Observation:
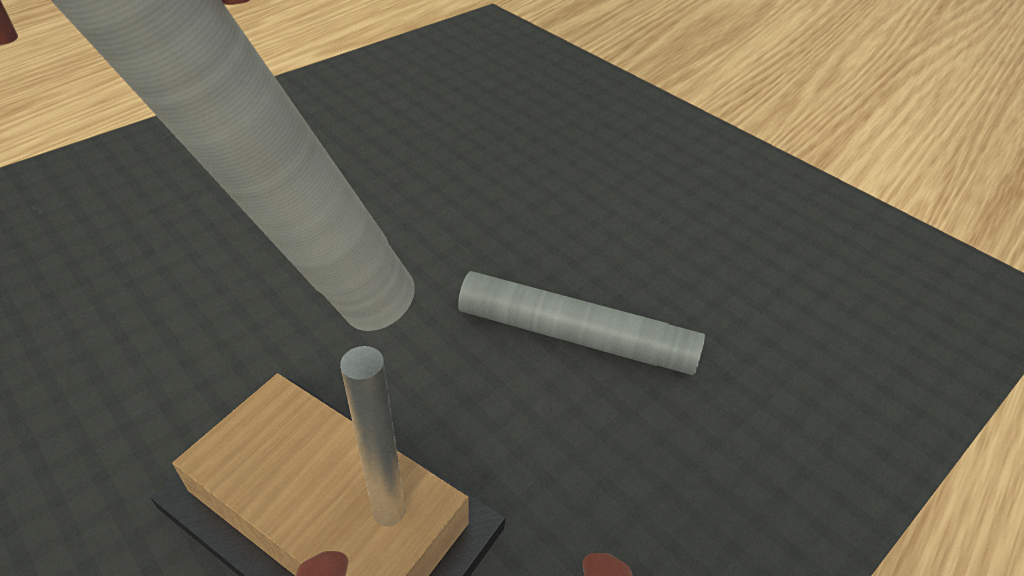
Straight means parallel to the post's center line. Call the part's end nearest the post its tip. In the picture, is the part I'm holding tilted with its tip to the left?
No
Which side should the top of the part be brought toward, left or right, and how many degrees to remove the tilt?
Right, 20.2°
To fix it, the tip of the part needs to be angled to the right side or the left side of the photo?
It needs to be angled to the left side.
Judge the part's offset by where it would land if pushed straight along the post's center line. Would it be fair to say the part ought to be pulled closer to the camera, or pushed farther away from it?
pulled
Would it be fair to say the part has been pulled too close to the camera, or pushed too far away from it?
pushed
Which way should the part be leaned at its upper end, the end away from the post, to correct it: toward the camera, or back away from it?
Back away from it
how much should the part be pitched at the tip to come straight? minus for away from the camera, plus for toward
+5.7°
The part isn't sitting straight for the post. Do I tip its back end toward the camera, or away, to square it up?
Away
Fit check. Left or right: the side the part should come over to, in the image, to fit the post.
Left
